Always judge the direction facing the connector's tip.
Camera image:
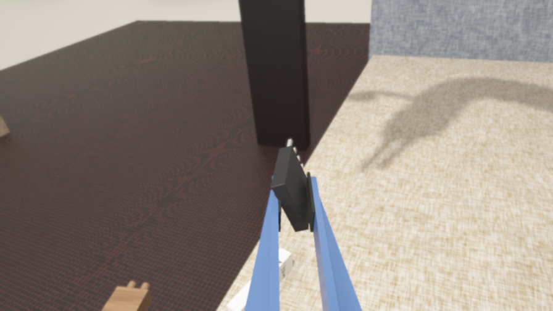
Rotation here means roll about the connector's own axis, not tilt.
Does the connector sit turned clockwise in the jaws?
Yes

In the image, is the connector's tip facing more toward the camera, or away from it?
Away
